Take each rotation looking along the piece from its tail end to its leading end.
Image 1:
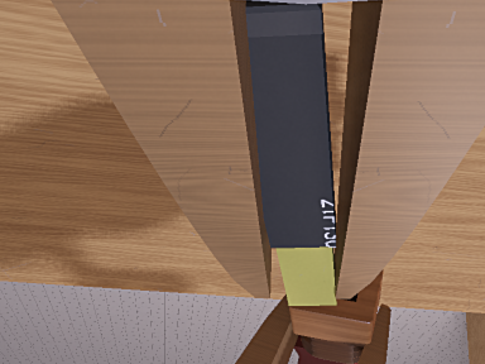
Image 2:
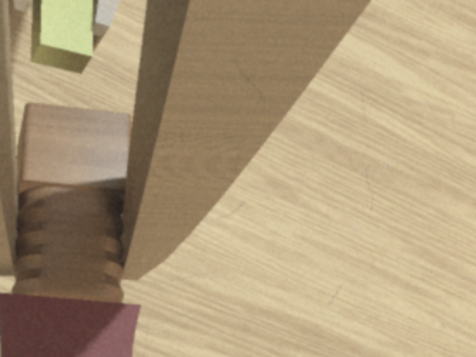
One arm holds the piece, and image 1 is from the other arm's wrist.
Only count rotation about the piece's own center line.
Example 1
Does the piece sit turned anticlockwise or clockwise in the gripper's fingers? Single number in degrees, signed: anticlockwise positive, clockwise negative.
-8
